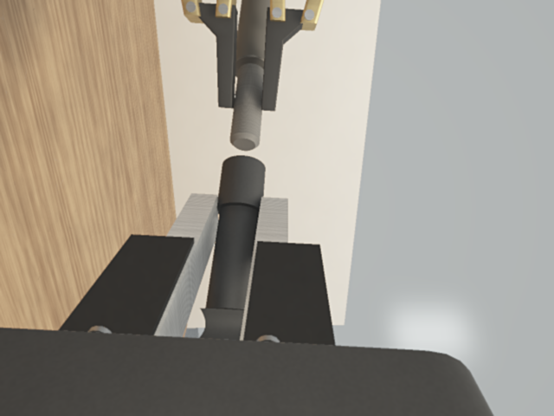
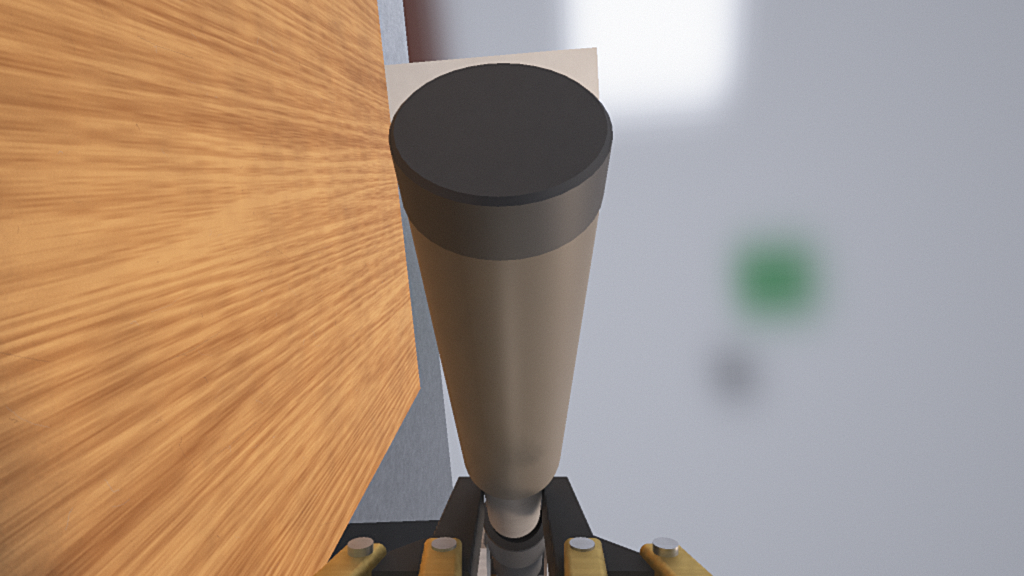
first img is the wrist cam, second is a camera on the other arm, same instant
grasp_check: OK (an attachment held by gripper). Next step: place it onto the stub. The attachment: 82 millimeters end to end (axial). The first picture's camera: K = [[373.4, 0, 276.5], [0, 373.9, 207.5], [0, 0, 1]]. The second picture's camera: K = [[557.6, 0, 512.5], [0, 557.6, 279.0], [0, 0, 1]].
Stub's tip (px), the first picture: x=244, y=144
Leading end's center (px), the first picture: x=244, y=166
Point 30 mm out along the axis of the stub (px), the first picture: x=238, y=199
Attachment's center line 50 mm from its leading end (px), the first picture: x=234, y=266
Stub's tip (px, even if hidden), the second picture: x=513, y=511
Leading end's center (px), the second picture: x=516, y=514
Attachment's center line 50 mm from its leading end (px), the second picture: x=517, y=550
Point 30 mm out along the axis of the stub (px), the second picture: x=514, y=537
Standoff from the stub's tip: 11.2 mm
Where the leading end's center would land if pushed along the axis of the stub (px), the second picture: x=516, y=503
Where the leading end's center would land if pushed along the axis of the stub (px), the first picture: x=245, y=147

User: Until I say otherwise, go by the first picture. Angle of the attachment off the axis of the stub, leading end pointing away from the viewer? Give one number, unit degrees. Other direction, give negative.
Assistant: 0

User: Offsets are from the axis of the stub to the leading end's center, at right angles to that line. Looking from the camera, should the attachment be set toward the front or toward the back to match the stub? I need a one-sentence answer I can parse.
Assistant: It should be set toward the front.

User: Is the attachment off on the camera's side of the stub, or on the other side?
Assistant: the other side
